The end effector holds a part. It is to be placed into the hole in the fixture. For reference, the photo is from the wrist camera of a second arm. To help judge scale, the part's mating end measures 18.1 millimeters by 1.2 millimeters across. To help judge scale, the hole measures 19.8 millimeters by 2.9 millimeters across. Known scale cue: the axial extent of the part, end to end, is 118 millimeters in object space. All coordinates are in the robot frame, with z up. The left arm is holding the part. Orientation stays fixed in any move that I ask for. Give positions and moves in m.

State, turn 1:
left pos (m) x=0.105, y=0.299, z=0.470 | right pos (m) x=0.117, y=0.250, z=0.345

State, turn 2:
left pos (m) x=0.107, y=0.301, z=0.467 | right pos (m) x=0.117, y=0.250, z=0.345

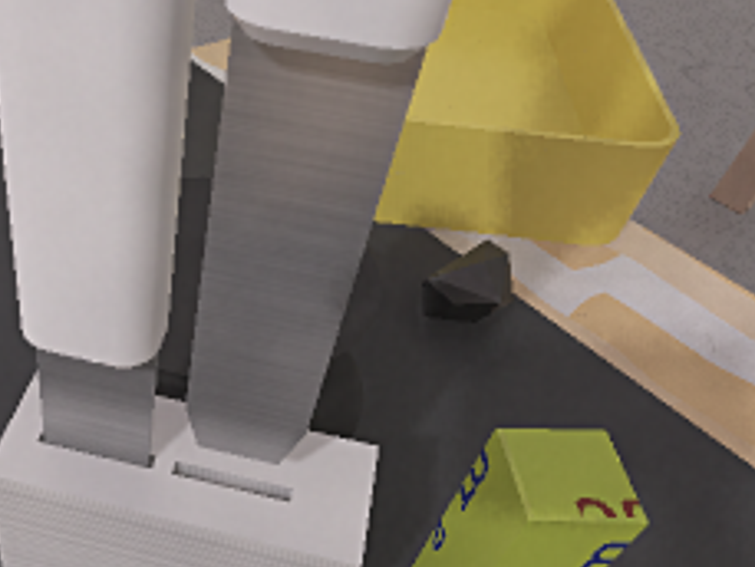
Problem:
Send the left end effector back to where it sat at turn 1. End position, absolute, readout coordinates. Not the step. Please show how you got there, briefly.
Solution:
Now at x=0.107, y=0.301, z=0.467
Move by x=-0.002, y=-0.002, z=0.003
x: 0.107 - 0.002 = 0.105
y: 0.301 - 0.002 = 0.299
z: 0.467 + 0.003 = 0.470
Final answer: x=0.105, y=0.299, z=0.470

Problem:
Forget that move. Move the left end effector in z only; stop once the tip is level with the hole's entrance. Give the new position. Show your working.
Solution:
Now at x=0.107, y=0.301, z=0.467
Move by x=0.000, y=0.000, z=-0.006
x: 0.107 + 0.000 = 0.107
y: 0.301 + 0.000 = 0.301
z: 0.467 - 0.006 = 0.461
Final answer: x=0.107, y=0.301, z=0.461
